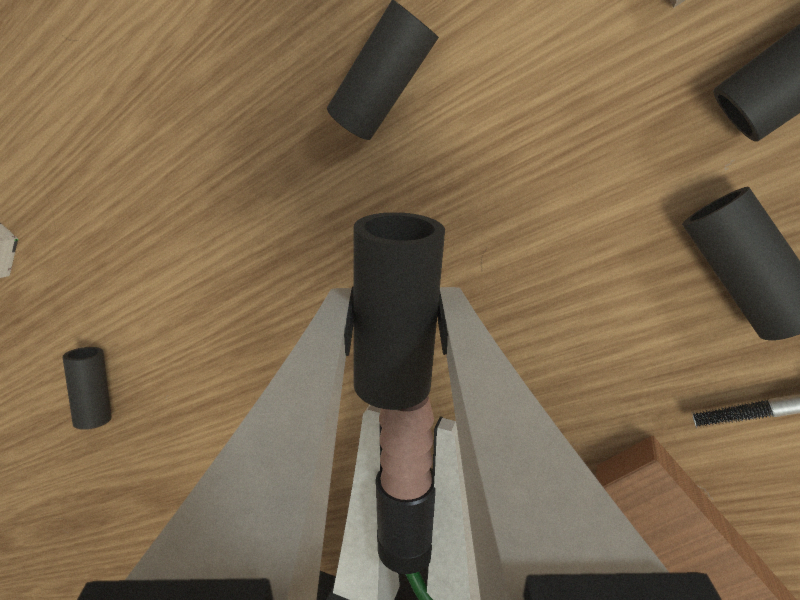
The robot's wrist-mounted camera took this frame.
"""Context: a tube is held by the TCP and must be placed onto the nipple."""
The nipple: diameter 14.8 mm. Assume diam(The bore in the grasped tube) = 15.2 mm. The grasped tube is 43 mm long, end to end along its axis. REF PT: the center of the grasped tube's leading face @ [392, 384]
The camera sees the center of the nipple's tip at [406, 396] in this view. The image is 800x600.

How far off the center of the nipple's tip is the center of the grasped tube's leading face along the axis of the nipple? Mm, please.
4 mm
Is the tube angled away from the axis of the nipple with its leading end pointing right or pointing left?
left
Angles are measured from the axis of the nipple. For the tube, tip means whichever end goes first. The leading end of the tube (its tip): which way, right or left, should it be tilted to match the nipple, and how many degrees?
Right, 3°
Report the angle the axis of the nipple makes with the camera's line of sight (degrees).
51 deg
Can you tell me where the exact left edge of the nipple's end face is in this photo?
[384, 396]
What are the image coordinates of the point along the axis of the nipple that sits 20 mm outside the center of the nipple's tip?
[406, 331]
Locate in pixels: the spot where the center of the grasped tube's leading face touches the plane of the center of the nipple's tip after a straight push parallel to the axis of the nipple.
[392, 397]
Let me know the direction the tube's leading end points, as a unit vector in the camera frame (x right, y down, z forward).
[-0.04, 0.88, 0.48]
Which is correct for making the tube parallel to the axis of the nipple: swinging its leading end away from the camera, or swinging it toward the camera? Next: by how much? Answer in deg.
toward, 1 deg
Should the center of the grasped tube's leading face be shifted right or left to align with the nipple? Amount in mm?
right, 4 mm
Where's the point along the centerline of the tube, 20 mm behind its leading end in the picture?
[395, 317]
